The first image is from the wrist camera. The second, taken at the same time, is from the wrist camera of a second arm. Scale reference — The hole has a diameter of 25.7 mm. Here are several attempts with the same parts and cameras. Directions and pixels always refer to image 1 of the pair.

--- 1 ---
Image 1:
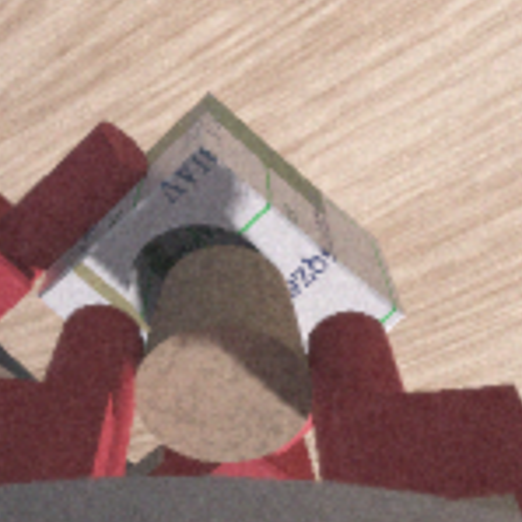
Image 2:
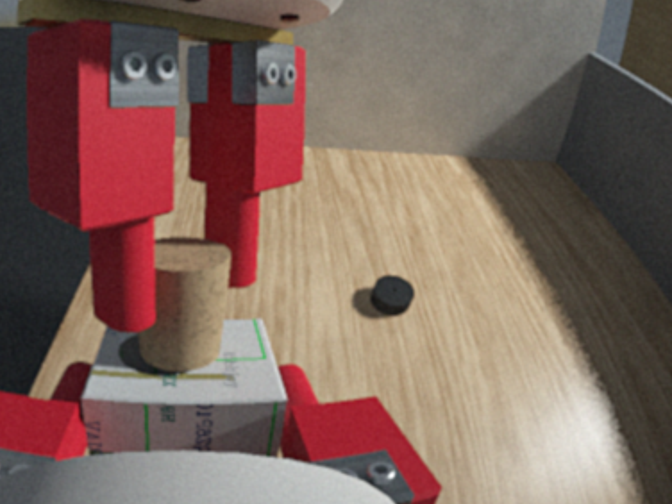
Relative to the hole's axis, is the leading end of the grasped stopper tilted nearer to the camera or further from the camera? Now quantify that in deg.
0 deg
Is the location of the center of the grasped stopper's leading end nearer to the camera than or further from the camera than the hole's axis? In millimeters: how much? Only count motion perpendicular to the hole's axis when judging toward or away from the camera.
Further, 2.5 mm
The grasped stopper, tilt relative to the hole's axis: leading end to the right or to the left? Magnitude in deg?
0 deg

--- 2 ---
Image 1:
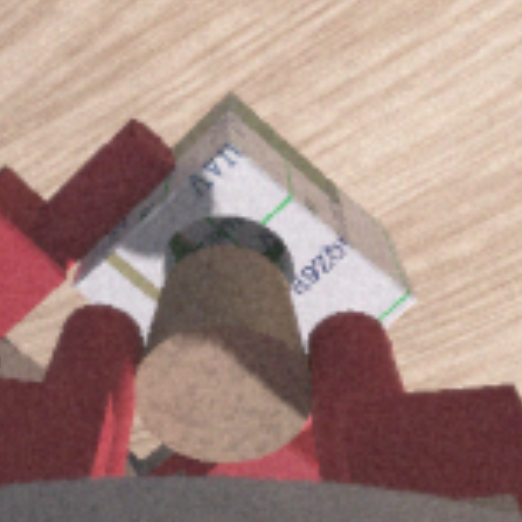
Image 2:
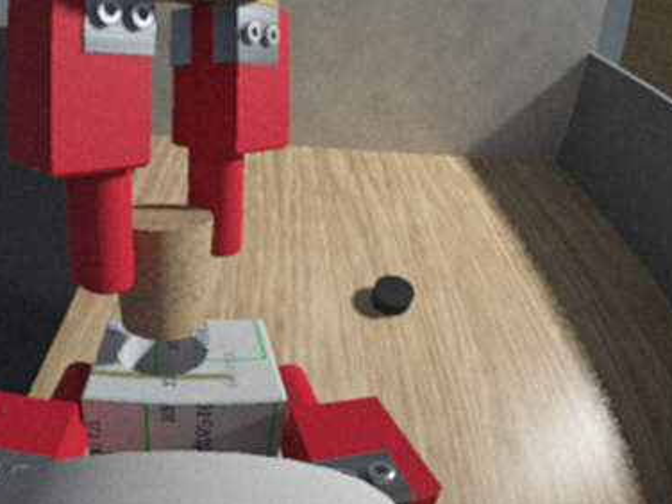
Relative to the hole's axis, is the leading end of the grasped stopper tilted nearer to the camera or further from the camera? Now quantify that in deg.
0 deg
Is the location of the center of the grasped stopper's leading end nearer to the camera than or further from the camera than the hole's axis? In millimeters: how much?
0.0 mm
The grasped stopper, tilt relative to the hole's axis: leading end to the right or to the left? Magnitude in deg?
0 deg

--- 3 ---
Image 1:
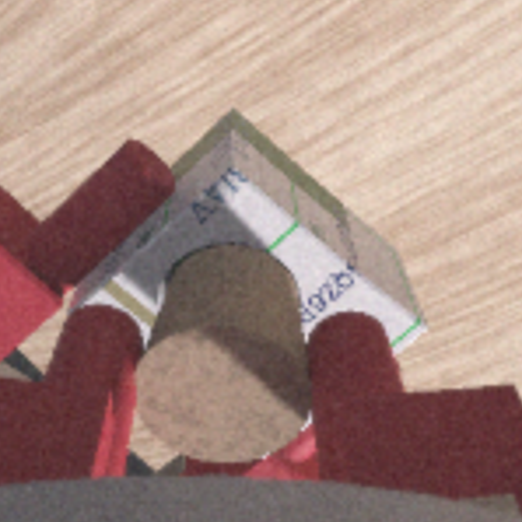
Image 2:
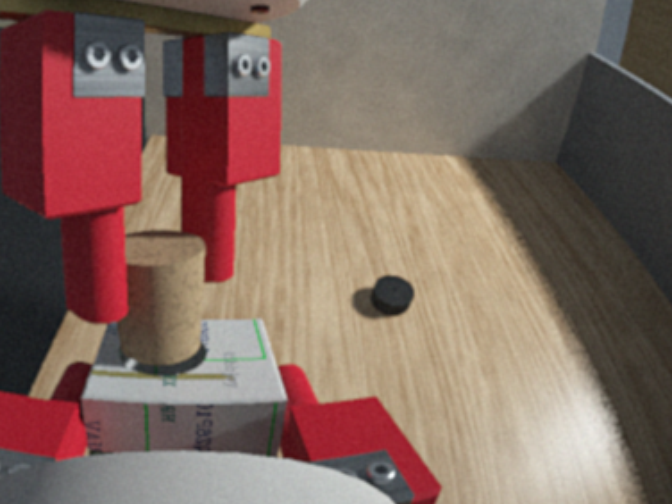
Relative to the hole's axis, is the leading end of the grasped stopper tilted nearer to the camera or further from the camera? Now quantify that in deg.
0 deg
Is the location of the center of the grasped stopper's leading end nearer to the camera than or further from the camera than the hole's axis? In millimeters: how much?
Nearer, 1.8 mm
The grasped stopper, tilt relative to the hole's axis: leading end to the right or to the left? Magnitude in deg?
Right, 3 deg
